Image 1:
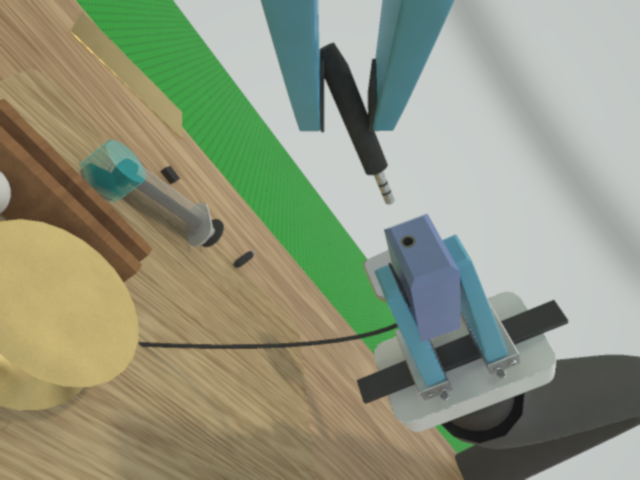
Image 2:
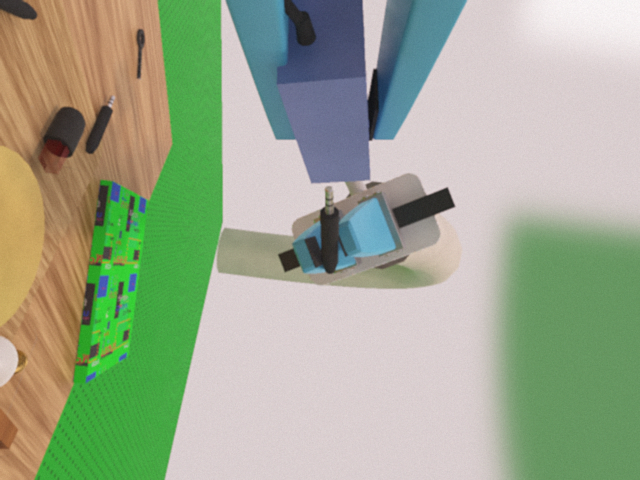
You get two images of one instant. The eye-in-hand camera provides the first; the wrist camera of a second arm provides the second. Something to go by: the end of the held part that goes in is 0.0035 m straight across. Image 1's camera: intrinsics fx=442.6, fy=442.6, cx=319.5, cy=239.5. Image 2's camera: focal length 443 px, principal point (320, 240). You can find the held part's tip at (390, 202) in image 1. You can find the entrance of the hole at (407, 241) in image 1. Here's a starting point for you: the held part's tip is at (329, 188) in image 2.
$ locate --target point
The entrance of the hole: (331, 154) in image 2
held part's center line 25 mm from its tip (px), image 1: (364, 139)
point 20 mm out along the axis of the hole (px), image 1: (402, 209)
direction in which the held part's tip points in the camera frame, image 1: [0.41, 0.76, 0.51]
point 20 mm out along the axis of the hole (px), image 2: (336, 180)
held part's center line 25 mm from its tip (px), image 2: (329, 229)
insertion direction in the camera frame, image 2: [-0.13, -0.30, -0.94]
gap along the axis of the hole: 25.0 mm
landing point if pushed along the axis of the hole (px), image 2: (320, 157)
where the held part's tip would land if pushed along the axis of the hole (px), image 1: (398, 243)

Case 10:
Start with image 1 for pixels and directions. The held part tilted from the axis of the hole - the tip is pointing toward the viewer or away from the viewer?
toward

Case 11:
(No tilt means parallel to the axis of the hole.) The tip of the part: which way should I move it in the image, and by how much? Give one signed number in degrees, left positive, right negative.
10°

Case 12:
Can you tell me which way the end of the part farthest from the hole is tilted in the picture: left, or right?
Left

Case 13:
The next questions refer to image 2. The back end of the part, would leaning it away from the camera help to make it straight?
Yes

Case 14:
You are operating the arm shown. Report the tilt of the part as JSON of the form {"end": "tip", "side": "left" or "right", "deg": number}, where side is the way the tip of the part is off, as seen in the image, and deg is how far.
{"end": "tip", "side": "right", "deg": 10}
